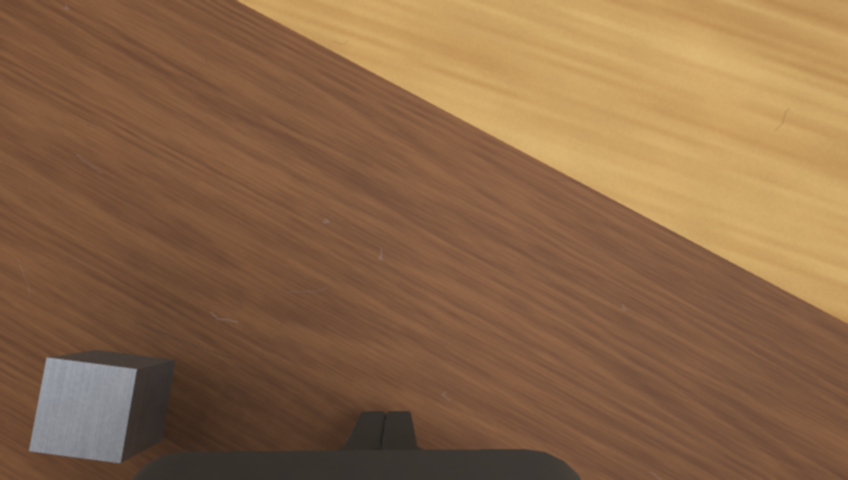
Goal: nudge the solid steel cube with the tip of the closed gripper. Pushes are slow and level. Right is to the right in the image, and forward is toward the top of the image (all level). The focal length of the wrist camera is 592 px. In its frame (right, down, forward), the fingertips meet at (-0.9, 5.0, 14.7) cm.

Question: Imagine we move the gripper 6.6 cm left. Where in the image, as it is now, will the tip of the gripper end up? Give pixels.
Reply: (118, 440)

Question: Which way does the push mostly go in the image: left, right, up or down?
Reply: left

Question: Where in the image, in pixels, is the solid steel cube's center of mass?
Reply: (107, 401)

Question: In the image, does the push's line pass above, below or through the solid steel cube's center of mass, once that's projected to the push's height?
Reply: Below it

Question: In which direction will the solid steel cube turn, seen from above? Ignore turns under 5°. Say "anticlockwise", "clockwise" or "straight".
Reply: clockwise

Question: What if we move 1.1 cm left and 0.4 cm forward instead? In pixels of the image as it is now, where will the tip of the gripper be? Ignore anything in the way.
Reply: (343, 422)
